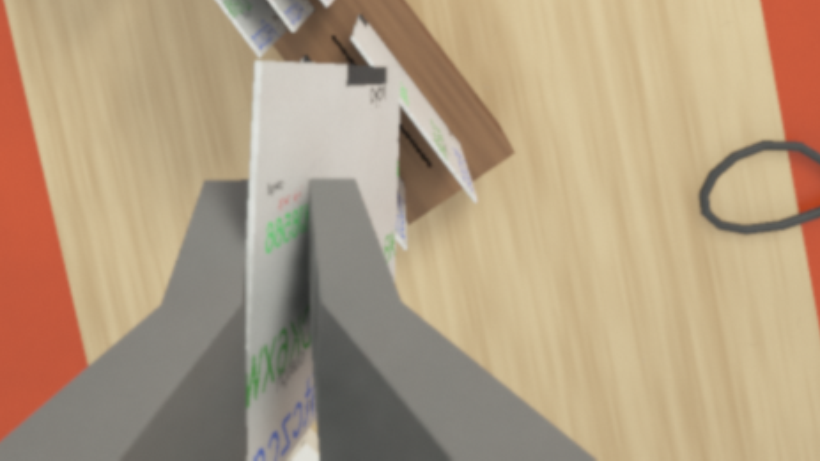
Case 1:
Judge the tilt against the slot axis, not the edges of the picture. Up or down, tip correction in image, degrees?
Up 10°
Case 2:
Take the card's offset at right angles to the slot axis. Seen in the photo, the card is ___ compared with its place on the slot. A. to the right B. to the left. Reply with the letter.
A
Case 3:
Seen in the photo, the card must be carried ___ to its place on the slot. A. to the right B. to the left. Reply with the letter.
B
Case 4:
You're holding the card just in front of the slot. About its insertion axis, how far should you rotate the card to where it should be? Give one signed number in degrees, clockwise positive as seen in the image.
-37°
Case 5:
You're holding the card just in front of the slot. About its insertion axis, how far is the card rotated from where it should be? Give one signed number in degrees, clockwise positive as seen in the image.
+37°
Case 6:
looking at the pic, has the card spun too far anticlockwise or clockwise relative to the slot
clockwise
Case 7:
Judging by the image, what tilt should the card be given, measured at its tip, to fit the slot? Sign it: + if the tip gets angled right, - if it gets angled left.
-12°
